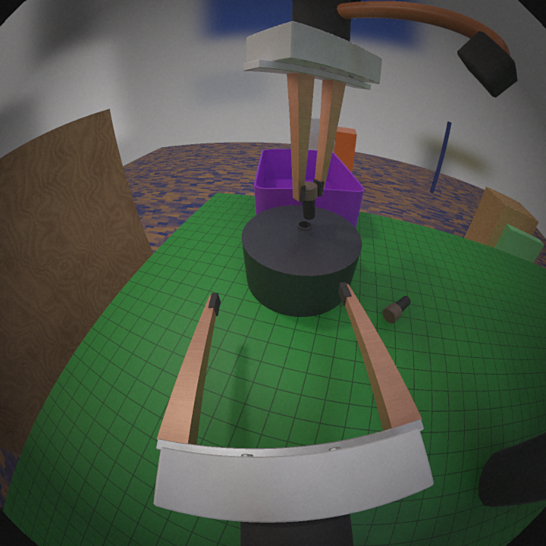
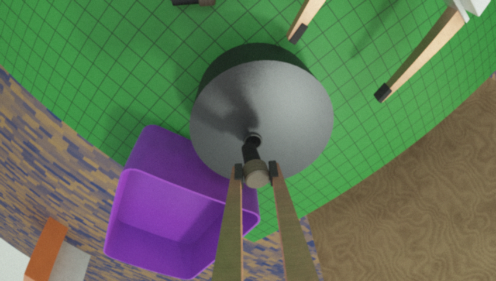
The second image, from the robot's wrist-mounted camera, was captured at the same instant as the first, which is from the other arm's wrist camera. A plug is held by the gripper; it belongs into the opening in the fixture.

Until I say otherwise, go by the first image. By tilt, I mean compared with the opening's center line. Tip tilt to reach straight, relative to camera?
2.9° toward the camera.
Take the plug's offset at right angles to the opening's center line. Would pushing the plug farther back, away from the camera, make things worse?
Yes
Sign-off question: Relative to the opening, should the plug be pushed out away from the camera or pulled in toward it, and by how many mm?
In toward the camera, 2.0 mm
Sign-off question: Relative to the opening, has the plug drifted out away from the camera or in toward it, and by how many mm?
Out away from the camera, 2.0 mm
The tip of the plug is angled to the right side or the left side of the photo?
It is angled to the right side.
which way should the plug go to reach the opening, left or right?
left
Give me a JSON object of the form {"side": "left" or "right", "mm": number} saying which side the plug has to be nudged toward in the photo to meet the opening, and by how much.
{"side": "left", "mm": 4.1}
